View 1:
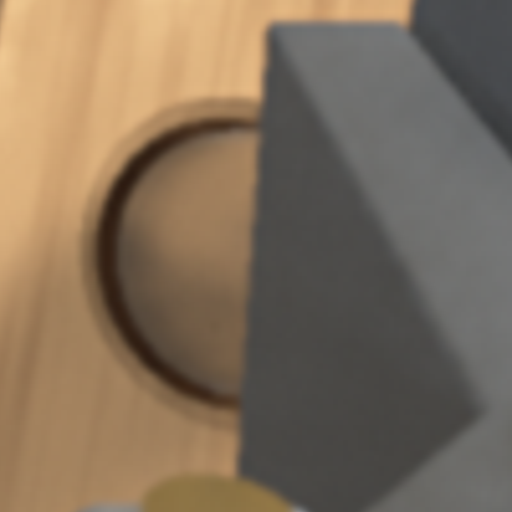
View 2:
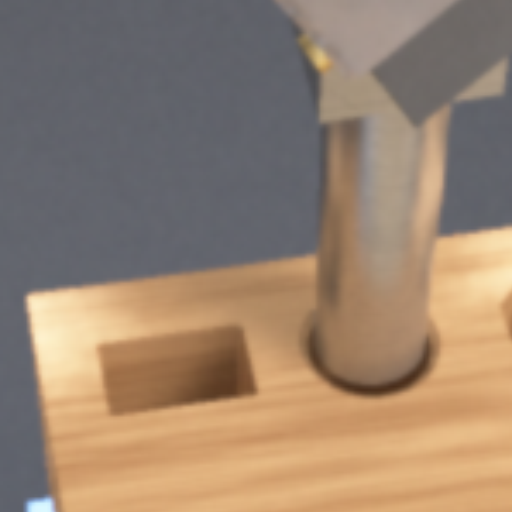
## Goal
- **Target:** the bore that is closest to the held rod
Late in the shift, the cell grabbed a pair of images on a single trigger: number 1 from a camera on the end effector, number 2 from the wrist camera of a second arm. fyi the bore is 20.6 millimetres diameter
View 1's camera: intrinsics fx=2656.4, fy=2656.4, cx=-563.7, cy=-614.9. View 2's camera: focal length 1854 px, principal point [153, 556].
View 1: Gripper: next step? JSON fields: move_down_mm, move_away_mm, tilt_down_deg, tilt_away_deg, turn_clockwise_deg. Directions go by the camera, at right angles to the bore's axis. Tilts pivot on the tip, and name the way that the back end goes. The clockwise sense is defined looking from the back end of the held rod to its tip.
{"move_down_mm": -0.1, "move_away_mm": 0.0, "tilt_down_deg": -2, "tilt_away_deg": 0, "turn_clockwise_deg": 0}
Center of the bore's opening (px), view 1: [241, 261]
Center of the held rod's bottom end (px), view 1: [243, 262]
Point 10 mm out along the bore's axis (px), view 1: [282, 258]
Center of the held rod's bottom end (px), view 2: [369, 340]
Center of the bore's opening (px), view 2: [369, 341]
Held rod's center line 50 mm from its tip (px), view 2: [384, 123]
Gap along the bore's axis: 0.5 mm
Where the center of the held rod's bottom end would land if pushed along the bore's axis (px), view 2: [369, 342]
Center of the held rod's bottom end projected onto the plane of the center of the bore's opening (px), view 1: [241, 263]
